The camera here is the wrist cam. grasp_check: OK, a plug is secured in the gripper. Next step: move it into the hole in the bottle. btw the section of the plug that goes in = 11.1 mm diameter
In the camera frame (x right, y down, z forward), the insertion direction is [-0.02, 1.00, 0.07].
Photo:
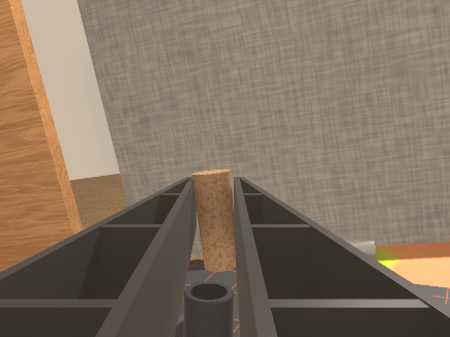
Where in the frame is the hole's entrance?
(209, 291)
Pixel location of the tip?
(221, 265)
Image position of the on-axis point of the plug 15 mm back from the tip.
(215, 217)
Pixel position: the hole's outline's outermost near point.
(208, 299)
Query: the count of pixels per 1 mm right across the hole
3.1
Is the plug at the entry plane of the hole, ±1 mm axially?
no
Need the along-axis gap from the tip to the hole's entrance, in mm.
11
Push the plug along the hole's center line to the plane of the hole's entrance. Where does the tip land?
(220, 300)
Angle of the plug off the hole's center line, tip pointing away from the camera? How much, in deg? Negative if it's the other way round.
-2
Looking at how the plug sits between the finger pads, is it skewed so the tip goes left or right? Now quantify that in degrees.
6 degrees right
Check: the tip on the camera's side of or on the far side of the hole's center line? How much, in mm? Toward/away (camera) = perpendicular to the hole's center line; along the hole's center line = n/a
6 mm to the camera's side
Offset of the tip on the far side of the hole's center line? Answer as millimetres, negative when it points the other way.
-6
